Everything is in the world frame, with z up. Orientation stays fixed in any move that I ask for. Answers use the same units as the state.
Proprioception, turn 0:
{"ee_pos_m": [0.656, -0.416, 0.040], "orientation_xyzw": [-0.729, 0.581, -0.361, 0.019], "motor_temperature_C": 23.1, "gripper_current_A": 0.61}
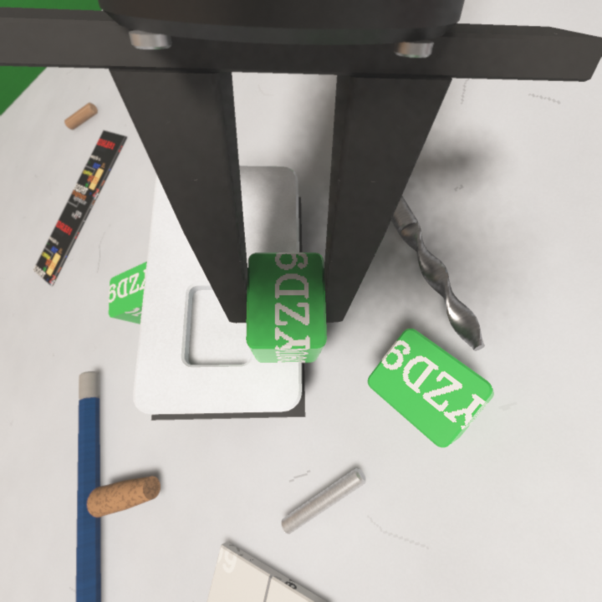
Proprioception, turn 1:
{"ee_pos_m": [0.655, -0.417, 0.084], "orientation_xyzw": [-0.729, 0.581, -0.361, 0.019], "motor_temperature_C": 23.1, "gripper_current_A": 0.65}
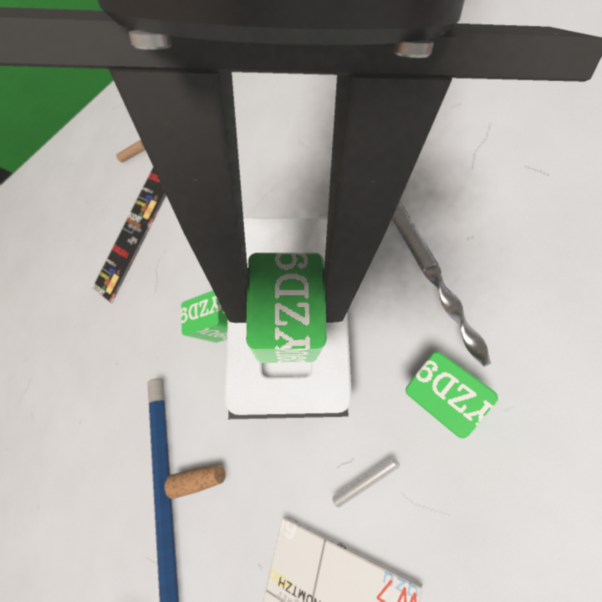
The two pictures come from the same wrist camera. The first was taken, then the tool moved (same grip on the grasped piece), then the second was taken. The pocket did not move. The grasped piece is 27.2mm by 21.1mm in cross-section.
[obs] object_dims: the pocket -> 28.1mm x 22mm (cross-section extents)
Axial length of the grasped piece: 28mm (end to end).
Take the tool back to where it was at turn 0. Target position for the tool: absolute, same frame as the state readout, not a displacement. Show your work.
Now at [0.655, -0.417, 0.084]
Move by [0.001, 0.001, -0.044]
x: 0.655 + 0.001 = 0.656
y: -0.417 + 0.001 = -0.416
z: 0.084 - 0.044 = 0.040
Answer: [0.656, -0.416, 0.040]
